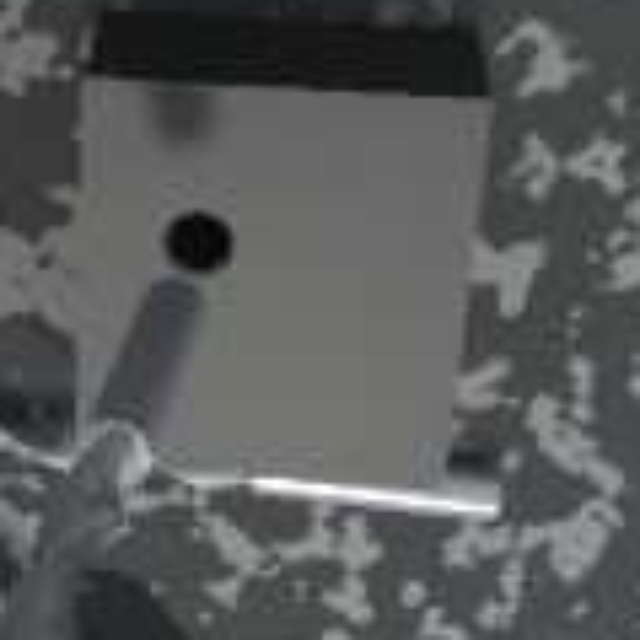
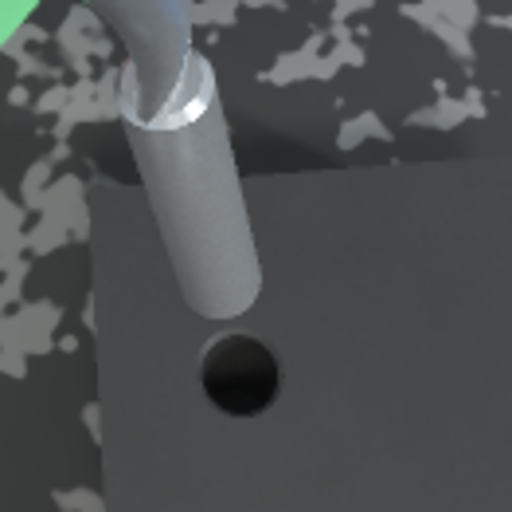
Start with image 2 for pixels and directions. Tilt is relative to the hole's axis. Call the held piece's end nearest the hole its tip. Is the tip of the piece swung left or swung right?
It's swung right.
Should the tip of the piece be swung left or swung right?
It should be swung left.
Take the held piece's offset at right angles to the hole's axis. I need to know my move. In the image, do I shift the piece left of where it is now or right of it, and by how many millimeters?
Right of it, 1.8 mm
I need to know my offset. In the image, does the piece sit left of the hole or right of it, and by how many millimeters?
Left of it, 1.8 mm
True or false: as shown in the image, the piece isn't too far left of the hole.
False
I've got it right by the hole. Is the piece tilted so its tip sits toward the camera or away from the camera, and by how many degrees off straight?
Tip toward the camera, 3°
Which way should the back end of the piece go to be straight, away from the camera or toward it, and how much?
Toward the camera, 3 degrees.
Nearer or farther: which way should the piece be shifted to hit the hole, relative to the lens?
Nearer
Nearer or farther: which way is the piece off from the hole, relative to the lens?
Farther
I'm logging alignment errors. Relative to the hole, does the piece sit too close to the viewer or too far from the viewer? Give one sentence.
It sits too far from the viewer.
